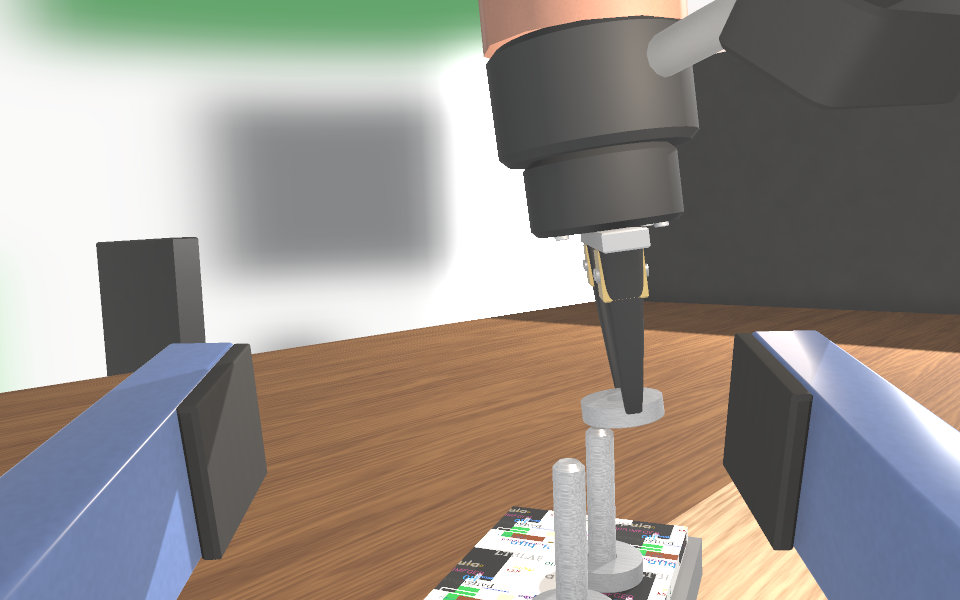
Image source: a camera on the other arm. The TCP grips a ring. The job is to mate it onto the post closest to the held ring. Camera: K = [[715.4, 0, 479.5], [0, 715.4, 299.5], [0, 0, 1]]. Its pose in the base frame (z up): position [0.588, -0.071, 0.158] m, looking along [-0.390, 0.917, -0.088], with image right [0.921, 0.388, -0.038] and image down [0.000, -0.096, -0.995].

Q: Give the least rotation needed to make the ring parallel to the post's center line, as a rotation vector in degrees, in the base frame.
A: [-3, 5, 0]

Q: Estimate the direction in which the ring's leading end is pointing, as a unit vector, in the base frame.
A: [0.09, 0.05, -0.99]

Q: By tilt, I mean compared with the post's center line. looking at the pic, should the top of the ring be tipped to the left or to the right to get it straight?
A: right

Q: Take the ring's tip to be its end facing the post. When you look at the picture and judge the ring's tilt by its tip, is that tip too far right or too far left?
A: The tip is too far right.

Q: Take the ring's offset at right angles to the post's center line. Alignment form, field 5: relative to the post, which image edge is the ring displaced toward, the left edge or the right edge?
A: Right edge

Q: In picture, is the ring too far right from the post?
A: Yes

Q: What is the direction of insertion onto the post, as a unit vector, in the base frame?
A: [0.00, 0.00, -1.00]

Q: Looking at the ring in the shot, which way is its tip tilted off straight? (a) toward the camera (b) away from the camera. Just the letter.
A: b

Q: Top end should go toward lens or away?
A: away

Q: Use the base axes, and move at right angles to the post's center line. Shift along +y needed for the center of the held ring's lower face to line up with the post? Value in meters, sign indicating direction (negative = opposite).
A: -0.0031
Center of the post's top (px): [599, 427]
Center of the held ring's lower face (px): [623, 416]
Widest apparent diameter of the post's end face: 18 px
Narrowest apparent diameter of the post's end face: 5 px
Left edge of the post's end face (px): [590, 427]
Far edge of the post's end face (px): [599, 425]
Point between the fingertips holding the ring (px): [628, 401]
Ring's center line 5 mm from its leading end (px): [621, 403]
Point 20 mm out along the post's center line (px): [598, 376]
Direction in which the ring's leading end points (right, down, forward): [0.14, 0.99, 0.10]
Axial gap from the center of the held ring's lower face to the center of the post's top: 0.0041 m
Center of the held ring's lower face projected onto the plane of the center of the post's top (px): [623, 426]
